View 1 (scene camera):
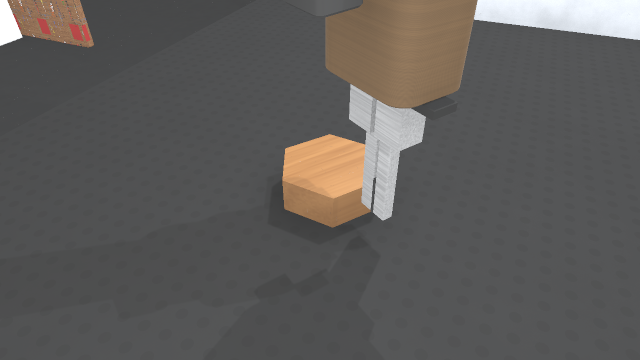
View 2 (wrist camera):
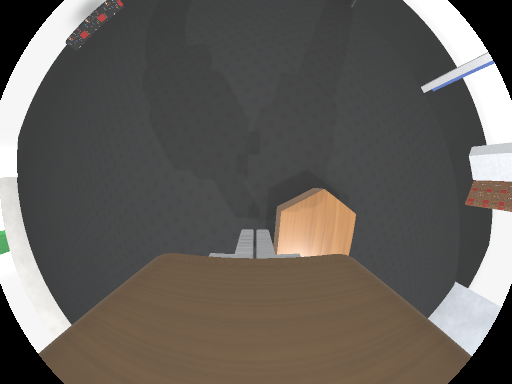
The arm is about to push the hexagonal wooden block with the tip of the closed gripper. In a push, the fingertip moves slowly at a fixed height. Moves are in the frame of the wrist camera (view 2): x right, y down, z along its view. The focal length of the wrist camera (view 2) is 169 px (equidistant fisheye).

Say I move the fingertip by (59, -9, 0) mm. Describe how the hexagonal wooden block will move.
It slides, and turns clockwise by about 15° (seen from above).

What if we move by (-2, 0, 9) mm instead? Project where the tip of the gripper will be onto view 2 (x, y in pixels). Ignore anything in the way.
(253, 231)

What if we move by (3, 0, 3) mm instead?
(258, 233)

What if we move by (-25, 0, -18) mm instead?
(224, 238)
